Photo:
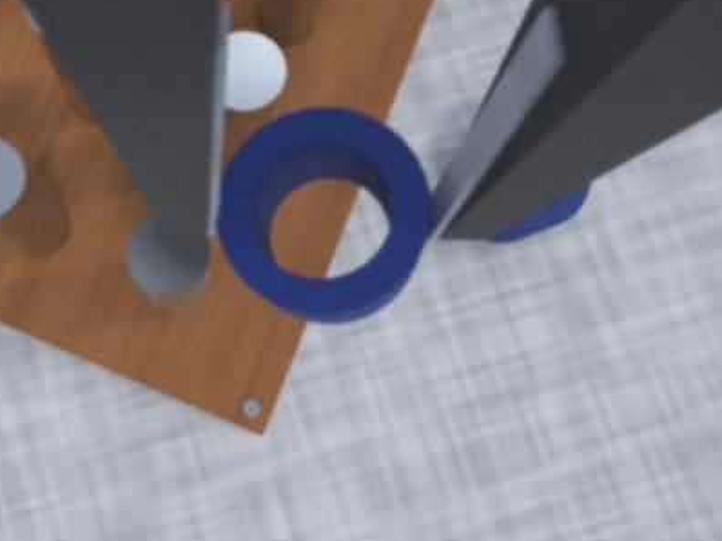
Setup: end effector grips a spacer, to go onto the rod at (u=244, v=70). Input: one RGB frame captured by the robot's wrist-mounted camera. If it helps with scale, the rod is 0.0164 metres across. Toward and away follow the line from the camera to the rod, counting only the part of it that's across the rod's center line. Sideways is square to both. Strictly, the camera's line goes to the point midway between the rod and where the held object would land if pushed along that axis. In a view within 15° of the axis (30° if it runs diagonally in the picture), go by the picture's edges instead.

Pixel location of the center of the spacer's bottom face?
(328,235)
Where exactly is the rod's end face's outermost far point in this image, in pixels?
(258,34)
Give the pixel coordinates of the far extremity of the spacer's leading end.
(357,153)
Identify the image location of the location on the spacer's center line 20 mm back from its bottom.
(320,211)
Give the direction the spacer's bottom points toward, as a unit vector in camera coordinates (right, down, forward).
[0.27, 0.17, 0.95]
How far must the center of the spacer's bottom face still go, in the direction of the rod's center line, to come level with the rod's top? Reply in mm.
26.1 mm
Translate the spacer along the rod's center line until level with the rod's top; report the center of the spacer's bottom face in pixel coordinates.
(306,257)
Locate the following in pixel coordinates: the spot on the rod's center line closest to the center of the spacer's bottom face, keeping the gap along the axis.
(252,13)
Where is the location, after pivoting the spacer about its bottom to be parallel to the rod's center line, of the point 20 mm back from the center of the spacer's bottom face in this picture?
(353,211)
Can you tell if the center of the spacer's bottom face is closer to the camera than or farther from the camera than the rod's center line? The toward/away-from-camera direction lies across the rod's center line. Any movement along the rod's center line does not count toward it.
closer
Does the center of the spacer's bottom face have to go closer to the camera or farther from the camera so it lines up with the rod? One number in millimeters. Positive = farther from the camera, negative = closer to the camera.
31.0
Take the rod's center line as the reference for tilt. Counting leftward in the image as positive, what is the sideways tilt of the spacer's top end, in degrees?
11°
